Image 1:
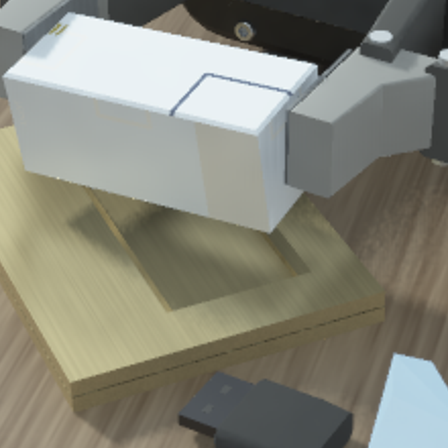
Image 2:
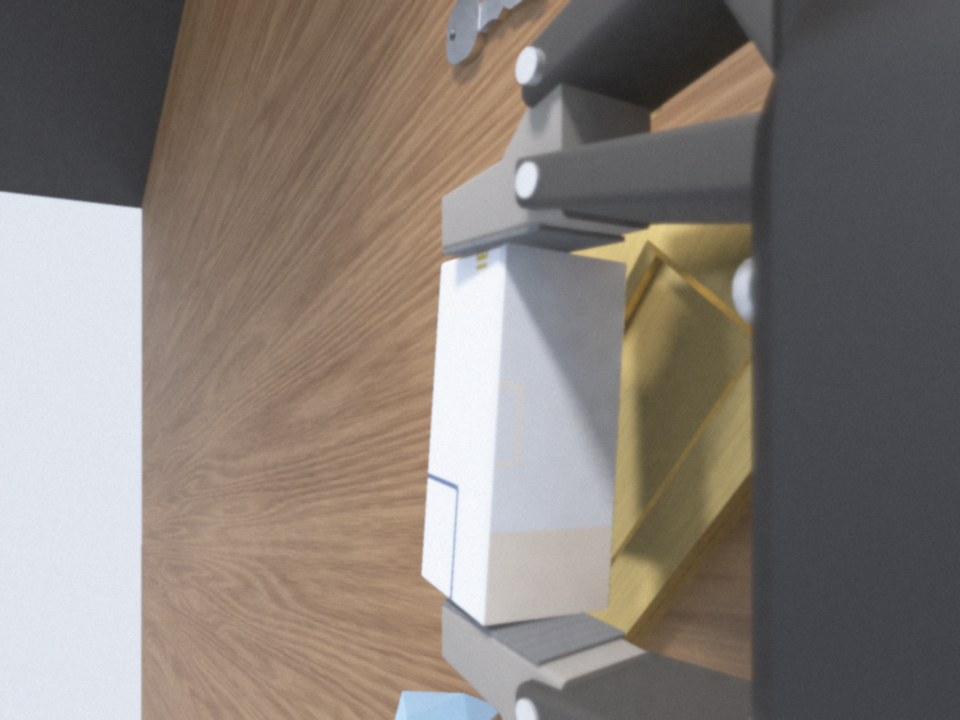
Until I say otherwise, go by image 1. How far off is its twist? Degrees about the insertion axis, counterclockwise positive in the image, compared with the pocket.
+37
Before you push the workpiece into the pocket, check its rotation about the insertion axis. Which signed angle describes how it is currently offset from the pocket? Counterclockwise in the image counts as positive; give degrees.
+37°
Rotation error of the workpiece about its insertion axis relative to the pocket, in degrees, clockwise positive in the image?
-37
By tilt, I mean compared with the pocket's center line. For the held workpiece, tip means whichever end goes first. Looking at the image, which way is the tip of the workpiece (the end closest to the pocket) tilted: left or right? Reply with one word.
right
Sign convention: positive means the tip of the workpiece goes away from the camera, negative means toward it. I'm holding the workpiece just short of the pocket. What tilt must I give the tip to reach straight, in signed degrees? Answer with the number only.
-3
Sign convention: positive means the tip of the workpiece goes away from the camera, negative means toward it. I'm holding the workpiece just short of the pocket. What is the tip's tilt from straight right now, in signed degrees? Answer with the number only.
3
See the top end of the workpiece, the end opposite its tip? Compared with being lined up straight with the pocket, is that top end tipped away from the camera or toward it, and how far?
Toward the camera, 3 degrees.
